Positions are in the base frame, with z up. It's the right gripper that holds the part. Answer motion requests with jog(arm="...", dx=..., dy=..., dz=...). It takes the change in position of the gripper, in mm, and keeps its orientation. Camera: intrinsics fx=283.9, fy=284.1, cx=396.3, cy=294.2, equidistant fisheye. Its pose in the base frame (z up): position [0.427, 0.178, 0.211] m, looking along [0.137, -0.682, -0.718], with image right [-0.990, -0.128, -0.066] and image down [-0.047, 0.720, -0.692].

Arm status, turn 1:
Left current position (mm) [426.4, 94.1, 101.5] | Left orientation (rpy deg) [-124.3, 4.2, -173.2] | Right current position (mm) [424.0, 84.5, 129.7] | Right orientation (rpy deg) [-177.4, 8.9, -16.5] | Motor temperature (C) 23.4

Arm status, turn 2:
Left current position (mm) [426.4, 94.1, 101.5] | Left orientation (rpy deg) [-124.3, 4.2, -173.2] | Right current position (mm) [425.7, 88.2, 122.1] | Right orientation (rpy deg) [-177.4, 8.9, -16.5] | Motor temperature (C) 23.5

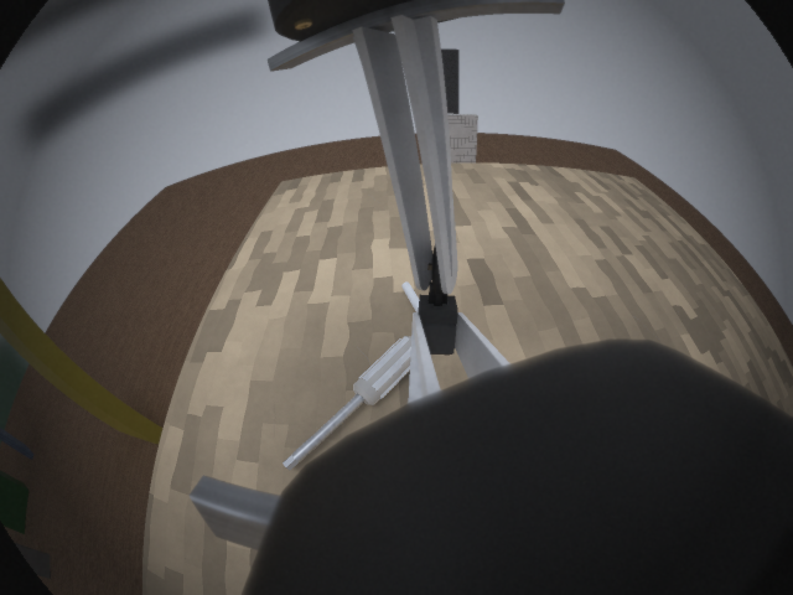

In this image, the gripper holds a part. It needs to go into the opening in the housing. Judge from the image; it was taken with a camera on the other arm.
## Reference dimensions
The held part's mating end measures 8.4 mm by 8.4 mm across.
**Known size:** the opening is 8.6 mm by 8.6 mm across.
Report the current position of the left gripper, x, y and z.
[426.4, 94.1, 101.5]

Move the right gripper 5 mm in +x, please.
jog(arm="right", dx=5.0, dy=0.0, dz=0.0)
